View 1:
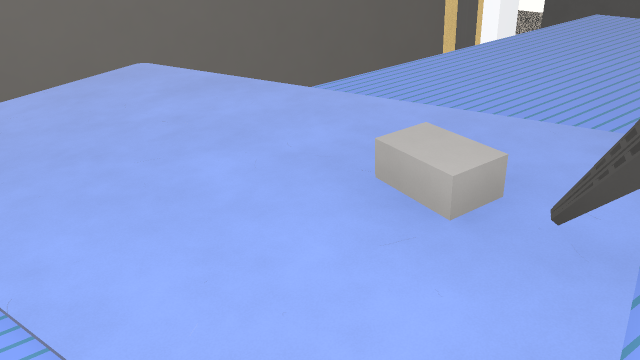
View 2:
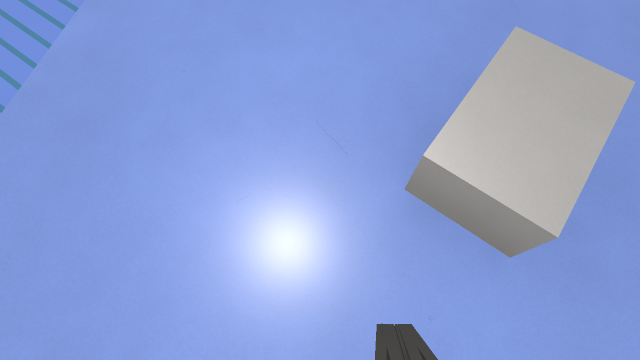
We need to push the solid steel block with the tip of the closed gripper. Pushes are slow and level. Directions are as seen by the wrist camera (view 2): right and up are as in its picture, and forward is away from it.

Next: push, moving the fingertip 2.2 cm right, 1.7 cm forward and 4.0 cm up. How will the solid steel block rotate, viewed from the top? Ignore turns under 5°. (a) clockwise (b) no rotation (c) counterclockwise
a

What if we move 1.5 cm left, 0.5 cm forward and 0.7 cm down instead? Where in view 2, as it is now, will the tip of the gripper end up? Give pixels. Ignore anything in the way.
(333, 348)
